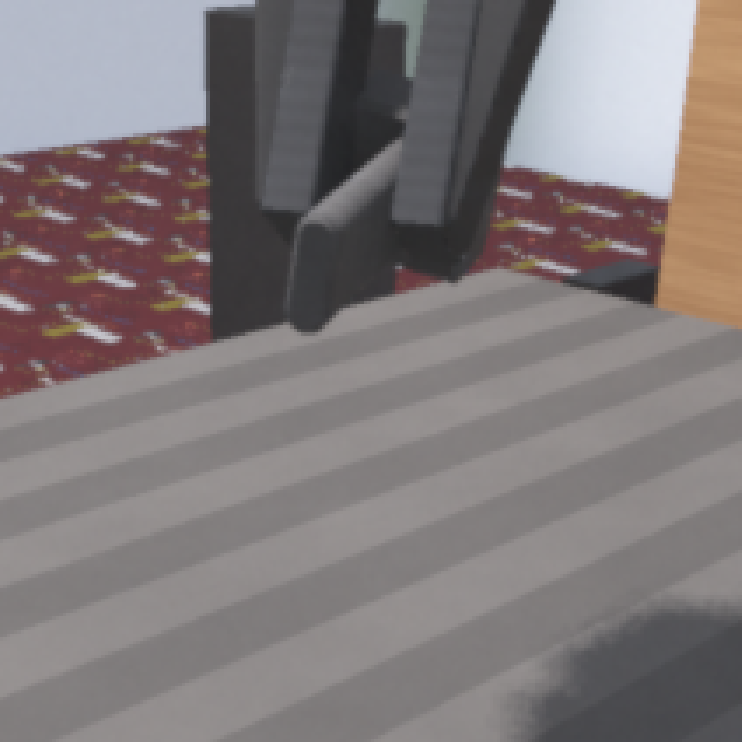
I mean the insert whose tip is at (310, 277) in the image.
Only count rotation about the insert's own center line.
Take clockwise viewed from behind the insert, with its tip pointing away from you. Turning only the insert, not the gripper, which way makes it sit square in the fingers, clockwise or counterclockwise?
Clockwise

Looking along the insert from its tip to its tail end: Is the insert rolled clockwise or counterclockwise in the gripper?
Clockwise
